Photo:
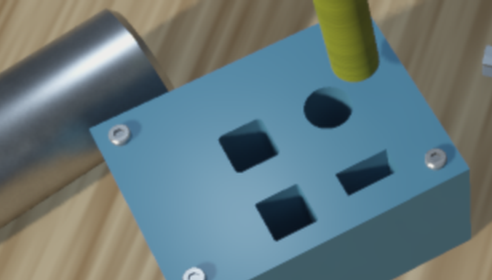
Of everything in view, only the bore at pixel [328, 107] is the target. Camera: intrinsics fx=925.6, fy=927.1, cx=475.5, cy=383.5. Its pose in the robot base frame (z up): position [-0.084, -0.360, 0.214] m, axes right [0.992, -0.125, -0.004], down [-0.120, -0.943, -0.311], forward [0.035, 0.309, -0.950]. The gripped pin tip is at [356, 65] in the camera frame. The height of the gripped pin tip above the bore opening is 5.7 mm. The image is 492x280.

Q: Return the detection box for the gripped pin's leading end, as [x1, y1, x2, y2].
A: [338, 50, 374, 81]

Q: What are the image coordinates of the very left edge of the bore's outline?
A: [303, 112]

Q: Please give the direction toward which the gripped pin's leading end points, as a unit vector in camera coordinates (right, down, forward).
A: [0.04, 0.34, 0.94]

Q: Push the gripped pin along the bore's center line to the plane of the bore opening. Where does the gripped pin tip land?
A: [359, 81]

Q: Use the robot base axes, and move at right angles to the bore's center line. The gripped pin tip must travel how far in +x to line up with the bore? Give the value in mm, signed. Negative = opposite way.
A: -7.7

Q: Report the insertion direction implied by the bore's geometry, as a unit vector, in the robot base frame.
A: [0.00, 0.00, -1.00]

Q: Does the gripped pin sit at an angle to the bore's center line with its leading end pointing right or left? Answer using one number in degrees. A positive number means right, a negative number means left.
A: +1

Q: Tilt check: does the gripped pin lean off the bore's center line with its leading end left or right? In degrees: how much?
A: Right, 1°

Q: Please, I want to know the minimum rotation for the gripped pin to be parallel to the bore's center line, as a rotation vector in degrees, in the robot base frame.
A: [2, 2, 0]

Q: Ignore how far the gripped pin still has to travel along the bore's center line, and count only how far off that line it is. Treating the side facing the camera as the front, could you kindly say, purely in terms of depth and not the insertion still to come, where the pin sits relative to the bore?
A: Behind it

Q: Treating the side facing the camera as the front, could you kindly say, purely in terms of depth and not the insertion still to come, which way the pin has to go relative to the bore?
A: Toward the front

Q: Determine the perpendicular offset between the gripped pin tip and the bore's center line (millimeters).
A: 9.7 mm
